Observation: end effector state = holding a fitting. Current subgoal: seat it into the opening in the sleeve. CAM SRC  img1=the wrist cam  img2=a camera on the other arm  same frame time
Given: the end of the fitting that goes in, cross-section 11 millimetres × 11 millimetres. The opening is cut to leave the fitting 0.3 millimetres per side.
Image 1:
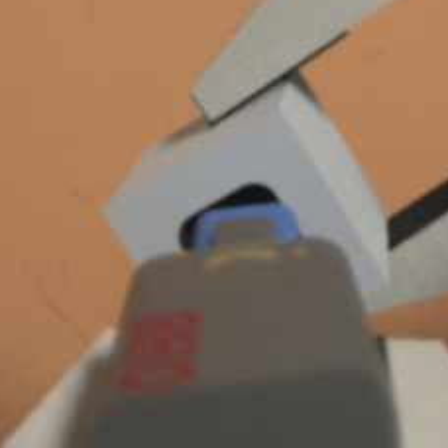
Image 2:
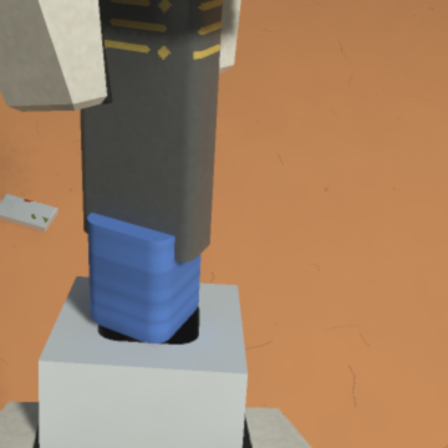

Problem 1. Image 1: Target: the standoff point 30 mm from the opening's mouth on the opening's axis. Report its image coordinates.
[203, 388]
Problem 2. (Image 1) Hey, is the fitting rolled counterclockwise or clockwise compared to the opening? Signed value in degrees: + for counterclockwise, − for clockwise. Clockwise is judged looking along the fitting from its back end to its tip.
-25.9
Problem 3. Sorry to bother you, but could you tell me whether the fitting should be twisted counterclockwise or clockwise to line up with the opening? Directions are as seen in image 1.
Counterclockwise
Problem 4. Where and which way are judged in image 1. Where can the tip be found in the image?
[249, 255]
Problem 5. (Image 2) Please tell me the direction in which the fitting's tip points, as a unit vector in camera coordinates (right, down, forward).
[-0.02, 0.92, 0.39]
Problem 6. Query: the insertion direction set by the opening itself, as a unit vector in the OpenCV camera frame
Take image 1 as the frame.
[0.05, -0.12, 0.99]
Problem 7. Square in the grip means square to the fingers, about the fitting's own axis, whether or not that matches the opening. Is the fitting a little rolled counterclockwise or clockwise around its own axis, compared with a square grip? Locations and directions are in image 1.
Counterclockwise
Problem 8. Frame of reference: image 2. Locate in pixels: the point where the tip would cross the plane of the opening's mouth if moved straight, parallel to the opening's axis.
[145, 319]
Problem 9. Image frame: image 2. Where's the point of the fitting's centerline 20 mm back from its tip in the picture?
[146, 162]
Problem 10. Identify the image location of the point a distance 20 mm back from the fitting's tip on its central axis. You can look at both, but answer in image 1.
[252, 327]
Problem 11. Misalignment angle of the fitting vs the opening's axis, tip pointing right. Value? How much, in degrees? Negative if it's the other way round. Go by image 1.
-5.8
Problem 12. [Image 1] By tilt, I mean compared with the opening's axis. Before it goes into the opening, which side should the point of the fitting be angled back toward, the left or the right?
It should be angled back toward the right.
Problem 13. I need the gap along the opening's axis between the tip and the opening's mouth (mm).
1.0
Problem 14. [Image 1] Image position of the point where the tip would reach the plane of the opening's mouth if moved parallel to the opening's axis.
[250, 251]
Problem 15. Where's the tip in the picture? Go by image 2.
[145, 311]
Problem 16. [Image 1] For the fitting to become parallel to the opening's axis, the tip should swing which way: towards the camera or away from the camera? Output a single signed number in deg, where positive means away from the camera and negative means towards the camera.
-5.7
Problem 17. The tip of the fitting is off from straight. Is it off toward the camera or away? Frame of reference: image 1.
away
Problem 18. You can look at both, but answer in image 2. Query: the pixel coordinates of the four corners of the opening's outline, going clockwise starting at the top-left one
[110, 295], [197, 300], [196, 344], [96, 338]
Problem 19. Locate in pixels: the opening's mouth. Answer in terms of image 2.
[150, 318]
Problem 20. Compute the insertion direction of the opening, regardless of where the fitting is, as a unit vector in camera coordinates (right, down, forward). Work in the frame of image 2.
[-0.04, 0.97, 0.26]
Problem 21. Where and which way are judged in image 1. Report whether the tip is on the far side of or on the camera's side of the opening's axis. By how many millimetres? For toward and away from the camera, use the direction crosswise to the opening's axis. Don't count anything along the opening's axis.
0.2 mm to the far side
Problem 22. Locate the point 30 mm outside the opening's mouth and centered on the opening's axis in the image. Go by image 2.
[158, 78]
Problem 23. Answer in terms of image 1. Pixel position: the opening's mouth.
[245, 247]
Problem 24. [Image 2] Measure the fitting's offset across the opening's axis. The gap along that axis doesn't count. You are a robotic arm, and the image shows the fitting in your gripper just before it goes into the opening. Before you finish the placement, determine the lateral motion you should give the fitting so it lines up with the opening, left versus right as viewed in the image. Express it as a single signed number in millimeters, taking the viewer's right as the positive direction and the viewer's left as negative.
+0.7 mm
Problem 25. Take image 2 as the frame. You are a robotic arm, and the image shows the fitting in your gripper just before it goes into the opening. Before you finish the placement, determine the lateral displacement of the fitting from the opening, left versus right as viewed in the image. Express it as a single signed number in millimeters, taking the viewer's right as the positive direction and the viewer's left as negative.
-0.7 mm
